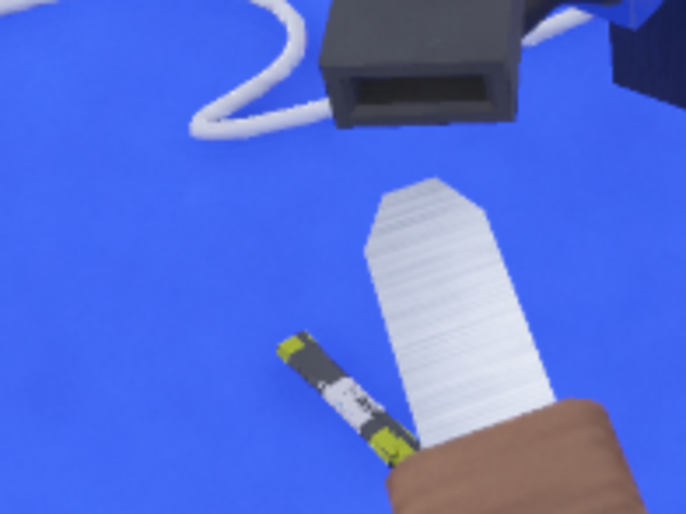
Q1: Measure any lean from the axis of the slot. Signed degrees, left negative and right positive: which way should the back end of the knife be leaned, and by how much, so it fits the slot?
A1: -17°
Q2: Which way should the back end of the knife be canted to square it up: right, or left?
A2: It should be canted left.
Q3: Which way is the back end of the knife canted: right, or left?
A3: It's canted right.
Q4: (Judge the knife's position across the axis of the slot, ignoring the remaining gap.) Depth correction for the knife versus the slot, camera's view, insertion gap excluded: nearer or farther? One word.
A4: nearer
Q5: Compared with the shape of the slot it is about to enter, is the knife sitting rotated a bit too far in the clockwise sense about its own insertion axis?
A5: No
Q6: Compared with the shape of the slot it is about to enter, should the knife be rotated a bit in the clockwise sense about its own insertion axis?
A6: Yes
